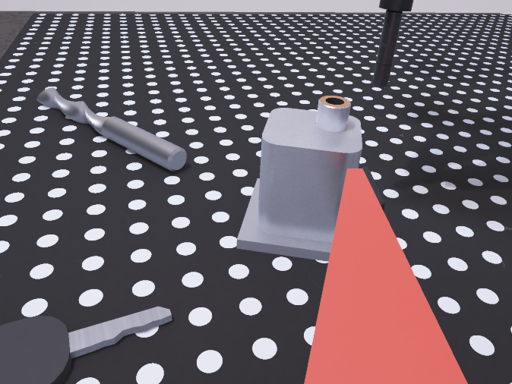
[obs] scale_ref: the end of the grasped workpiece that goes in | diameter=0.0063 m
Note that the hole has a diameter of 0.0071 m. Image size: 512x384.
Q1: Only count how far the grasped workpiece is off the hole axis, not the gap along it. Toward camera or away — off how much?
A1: 19.9 mm away from the camera.
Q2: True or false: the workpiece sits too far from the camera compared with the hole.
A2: True
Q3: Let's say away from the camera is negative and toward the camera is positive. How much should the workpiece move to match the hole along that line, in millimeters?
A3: +19.9 mm
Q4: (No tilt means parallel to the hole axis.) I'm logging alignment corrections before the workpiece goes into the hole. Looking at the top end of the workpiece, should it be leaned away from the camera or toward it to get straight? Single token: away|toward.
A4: toward
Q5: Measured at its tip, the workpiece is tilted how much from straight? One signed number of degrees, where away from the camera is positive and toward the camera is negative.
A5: -3.2°
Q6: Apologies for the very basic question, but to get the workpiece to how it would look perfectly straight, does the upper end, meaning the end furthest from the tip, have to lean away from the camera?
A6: No
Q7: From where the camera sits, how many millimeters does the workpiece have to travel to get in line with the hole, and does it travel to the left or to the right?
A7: 16.0 mm, to the left
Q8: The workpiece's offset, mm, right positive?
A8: 16.0 mm
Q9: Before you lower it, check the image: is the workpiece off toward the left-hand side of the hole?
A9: No
